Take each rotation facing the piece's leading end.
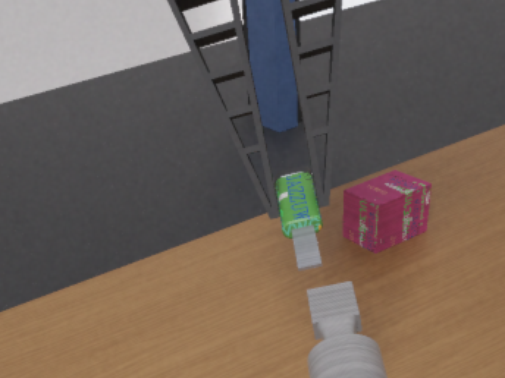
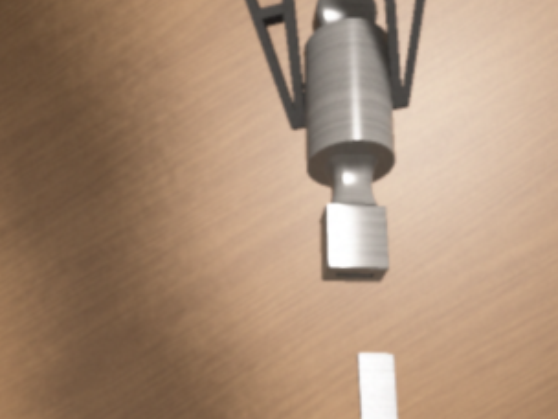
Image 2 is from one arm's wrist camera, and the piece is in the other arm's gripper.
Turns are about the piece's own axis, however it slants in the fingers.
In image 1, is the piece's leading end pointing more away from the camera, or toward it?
Away

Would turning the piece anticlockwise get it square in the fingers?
Yes
